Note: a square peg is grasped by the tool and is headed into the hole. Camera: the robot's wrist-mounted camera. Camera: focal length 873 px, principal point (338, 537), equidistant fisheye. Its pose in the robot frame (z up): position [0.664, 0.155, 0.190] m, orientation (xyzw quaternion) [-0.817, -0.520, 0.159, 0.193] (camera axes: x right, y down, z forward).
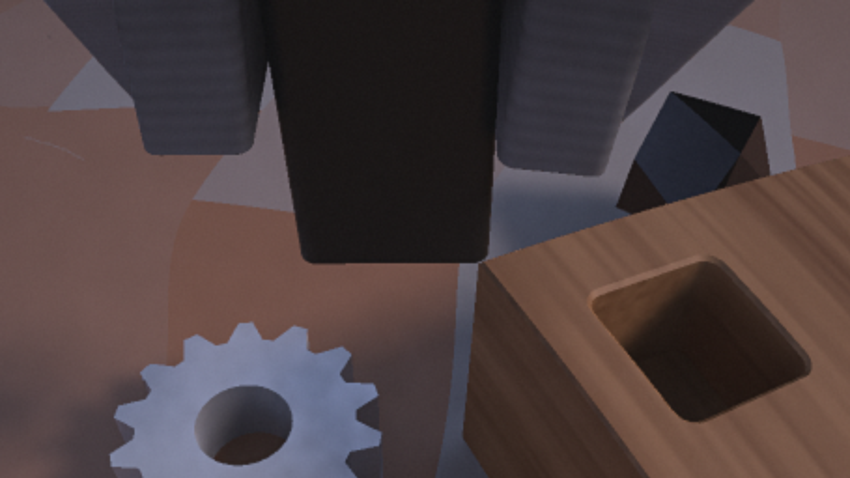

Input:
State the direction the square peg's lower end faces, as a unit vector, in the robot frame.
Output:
[-0.02, 0.04, -1.00]
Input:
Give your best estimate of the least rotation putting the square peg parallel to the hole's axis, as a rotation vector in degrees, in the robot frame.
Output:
[-2, -1, 0]
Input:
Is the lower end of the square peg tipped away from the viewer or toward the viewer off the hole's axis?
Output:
Away
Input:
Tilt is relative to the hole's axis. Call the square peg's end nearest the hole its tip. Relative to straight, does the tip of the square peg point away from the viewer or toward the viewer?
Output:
away
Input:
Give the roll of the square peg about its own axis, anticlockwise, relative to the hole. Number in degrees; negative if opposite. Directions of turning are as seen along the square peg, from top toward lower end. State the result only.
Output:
-27.6
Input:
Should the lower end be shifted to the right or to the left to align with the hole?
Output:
Right
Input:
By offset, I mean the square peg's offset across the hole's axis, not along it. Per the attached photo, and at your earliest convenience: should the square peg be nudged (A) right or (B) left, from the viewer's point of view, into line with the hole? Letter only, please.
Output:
A
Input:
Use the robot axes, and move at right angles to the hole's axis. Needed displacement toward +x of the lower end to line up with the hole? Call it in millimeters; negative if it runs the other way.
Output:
21
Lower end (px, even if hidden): (395, 206)
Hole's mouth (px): (702, 331)
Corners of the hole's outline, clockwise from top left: (584, 297), (712, 254), (814, 367), (687, 424)
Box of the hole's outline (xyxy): [584, 254, 814, 424]
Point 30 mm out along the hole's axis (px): (789, 83)
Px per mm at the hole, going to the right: 9.5
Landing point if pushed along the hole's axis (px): (396, 270)
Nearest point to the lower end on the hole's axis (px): (724, 271)
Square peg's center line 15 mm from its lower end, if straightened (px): (393, 75)
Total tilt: 2.6°
